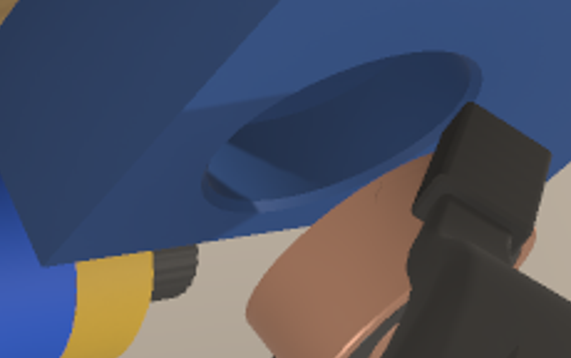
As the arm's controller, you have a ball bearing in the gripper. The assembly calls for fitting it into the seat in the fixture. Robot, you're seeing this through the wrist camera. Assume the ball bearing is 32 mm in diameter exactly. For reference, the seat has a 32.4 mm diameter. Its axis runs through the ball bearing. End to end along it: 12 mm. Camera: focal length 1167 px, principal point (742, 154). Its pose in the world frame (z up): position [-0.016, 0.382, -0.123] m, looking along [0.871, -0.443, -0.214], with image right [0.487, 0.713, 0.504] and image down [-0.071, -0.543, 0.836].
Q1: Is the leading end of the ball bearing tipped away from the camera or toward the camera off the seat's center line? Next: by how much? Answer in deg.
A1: 0°
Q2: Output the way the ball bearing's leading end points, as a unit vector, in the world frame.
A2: [-0.14, -0.14, -0.98]
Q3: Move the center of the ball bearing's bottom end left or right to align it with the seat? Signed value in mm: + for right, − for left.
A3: 3.6
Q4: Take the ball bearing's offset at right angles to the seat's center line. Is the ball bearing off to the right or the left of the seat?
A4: It's off to the left.
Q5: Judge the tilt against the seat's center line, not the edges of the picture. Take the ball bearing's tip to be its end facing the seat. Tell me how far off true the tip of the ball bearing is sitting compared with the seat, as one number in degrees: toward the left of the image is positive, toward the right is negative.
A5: 11°
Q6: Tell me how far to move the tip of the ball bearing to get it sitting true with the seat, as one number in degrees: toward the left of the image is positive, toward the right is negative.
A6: -11°
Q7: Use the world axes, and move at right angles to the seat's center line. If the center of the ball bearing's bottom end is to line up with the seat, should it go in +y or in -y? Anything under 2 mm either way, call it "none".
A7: +y
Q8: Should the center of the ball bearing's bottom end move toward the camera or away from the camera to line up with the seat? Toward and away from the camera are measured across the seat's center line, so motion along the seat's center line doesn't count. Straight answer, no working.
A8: Toward
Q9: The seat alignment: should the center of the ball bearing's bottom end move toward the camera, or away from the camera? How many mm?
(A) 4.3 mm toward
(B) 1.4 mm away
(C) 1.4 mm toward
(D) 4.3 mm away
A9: A
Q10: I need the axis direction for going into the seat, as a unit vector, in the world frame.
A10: [0.00, 0.00, -1.00]
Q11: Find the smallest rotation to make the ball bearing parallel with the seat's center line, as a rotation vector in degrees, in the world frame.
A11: [8, -8, 0]
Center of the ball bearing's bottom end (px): (366, 238)
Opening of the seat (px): (349, 135)
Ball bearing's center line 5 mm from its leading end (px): (392, 270)
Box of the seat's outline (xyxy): [212, 57, 474, 208]
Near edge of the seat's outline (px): (324, 82)
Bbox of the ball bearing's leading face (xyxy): [246, 148, 475, 327]
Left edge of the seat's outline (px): (216, 196)
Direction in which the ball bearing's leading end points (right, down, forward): [-0.66, -0.74, 0.15]
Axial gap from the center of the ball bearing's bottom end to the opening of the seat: 11.1 mm
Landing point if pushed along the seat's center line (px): (326, 160)
